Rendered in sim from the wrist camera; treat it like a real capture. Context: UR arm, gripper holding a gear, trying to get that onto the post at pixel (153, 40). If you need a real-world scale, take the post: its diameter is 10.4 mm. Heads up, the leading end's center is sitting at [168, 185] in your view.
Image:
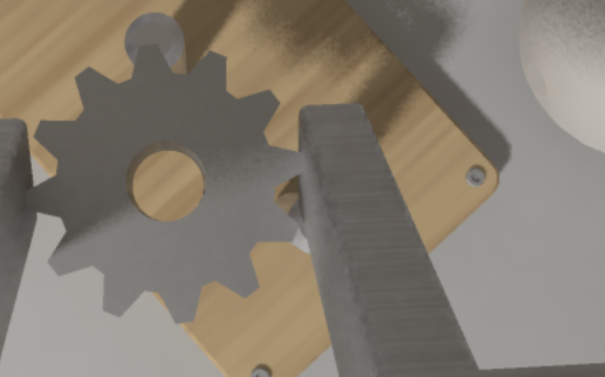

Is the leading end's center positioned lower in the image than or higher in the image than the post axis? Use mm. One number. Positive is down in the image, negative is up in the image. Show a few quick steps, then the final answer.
Leading end at [168, 185], post at [153, 40]
Gap along the axis ≈ 7.5 mm
Pushed straight on, it lands at [169, 185]
Its miss has a component of 145.8 px down in the image
Scale that way ≈ 5.84 px/mm
Offset = 145.8 / 5.84 = 25.0 mm
So: 25.0
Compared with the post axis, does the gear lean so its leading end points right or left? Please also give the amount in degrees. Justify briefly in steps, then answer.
Leading end at [168, 185]
10 mm back along its center line: [167, 183]
If it were straight, that would be at [166, 185]
The difference has a component of 0.9 px right
At about 6.62 px/mm, that's 0.9 / 6.62 = 0.1 mm
Its tail end leans asin(0.1 / 10) = 1° that way, so its leading end points left
So: Left, 1°
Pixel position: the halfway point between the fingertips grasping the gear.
[166, 161]
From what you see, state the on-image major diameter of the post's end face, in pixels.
37 px
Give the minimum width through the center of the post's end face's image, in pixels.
36 px
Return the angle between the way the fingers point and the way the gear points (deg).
30°
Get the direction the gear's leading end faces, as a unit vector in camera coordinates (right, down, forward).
[-0.05, 0.15, 0.99]
